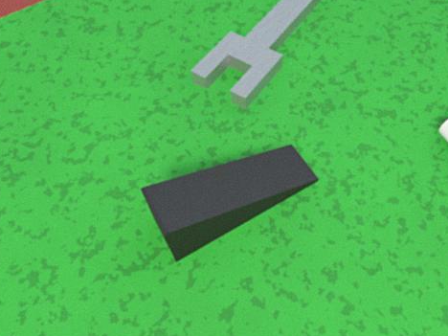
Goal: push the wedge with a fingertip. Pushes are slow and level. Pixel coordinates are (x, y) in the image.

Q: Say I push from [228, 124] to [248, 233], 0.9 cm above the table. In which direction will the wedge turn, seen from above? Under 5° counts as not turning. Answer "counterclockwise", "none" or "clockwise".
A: clockwise
